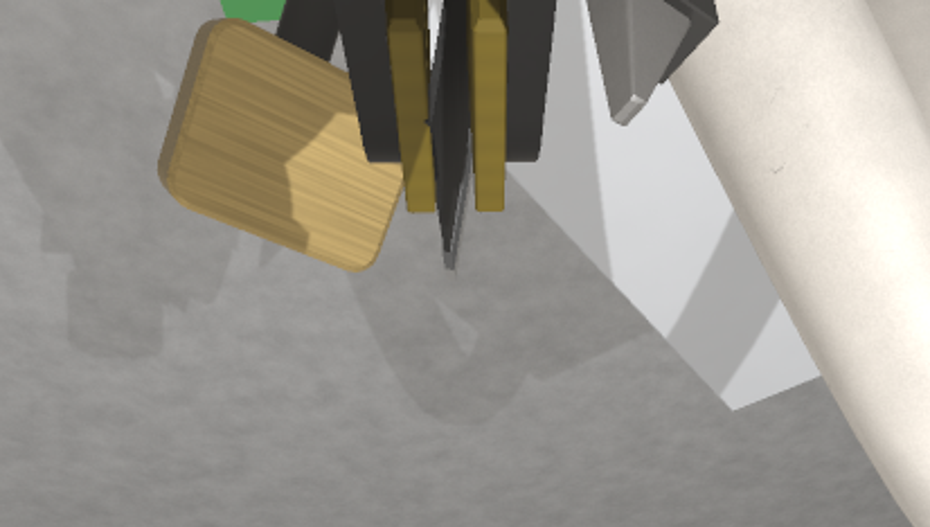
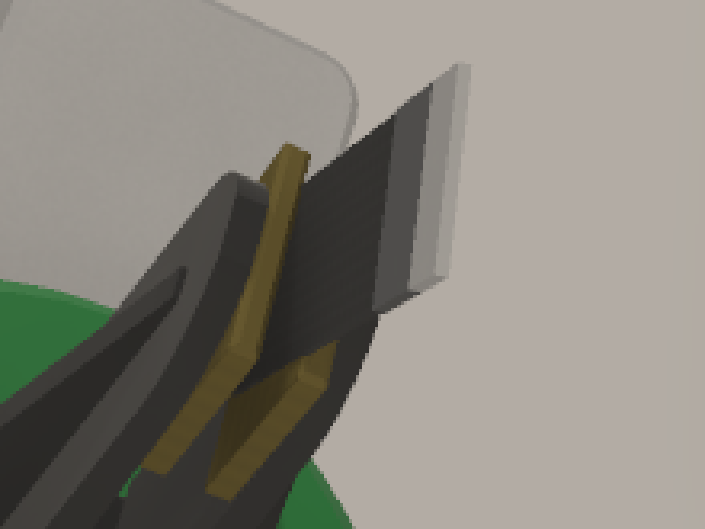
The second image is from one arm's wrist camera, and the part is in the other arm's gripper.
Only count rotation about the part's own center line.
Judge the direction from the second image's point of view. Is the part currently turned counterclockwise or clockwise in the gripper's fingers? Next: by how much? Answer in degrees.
counterclockwise, 11.9°

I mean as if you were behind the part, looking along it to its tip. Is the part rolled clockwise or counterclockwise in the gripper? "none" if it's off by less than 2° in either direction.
clockwise

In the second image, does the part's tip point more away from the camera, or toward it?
toward
